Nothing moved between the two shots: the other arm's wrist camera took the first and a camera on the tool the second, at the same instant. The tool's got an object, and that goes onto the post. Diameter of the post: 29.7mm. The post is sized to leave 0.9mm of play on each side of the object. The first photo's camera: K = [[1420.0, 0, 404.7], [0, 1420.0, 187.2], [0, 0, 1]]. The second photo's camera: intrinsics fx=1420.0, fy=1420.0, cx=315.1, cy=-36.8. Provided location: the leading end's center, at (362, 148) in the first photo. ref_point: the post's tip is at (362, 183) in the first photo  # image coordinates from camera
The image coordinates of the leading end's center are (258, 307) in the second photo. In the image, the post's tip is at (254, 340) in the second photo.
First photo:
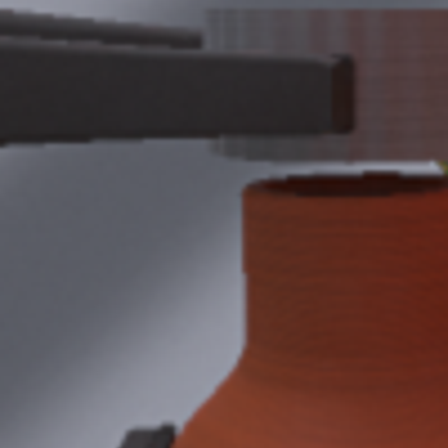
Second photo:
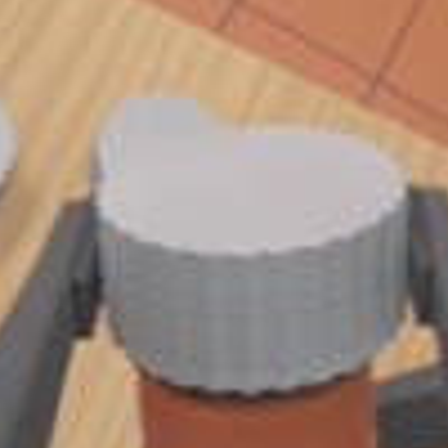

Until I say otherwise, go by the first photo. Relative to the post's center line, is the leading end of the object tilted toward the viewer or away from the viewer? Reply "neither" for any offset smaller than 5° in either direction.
neither
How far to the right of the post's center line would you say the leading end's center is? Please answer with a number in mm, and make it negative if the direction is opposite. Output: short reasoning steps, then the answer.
Leading end at (362, 148), post at (362, 183)
Gap along the axis ≈ 4.3 mm
Pushed straight on, it lands at (363, 183)
Its miss has a component of 0.2 px to the right
Scale that way ≈ 8.22 px/mm
Offset = 0.2 / 8.22 = 0.0 mm
Final answer: 0.0
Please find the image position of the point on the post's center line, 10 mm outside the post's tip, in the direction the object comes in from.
(361, 101)
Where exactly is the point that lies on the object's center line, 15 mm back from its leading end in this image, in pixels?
(361, 24)
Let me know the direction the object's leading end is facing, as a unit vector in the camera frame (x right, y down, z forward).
[0.00, 0.99, 0.12]
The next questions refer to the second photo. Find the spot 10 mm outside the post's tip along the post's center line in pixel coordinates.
(250, 268)
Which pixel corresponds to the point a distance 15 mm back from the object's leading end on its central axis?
(252, 196)
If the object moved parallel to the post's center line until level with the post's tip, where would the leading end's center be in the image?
(259, 338)
